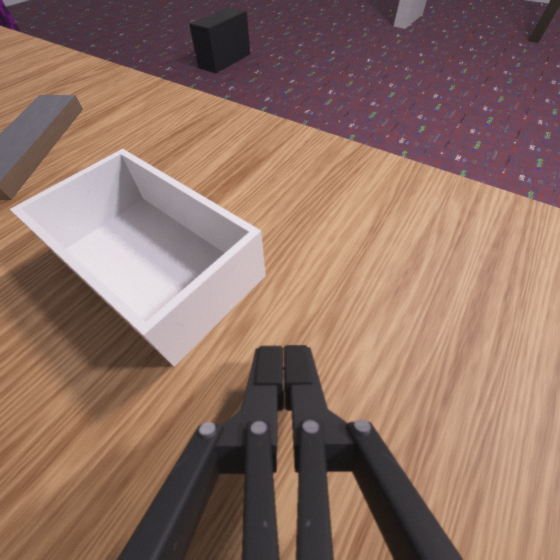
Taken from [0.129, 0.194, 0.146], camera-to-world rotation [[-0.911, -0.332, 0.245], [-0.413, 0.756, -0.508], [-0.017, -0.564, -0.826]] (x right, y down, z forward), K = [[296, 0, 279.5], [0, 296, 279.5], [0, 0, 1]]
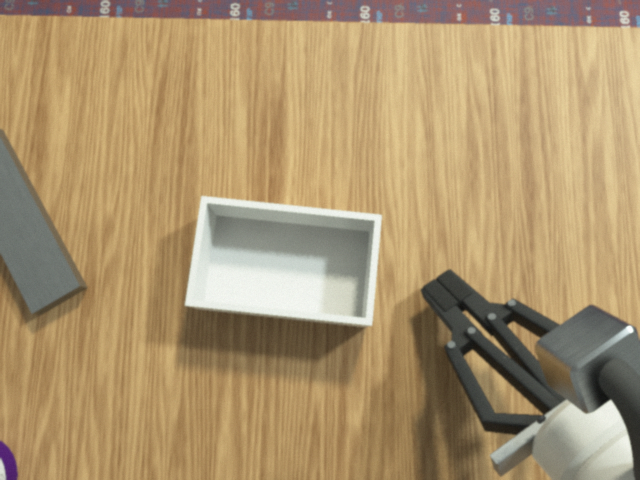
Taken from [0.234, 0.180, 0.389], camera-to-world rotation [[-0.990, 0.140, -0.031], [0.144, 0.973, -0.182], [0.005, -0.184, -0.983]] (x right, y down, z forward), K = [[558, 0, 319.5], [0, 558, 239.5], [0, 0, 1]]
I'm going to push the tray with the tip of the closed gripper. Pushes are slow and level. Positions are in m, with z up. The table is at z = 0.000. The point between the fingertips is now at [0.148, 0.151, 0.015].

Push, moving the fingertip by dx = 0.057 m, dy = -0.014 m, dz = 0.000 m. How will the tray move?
It slides along with almost no turn.

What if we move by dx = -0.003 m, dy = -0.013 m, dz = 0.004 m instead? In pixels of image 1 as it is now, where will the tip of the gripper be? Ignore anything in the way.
[300, 332]

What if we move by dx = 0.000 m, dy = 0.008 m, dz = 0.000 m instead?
[275, 374]
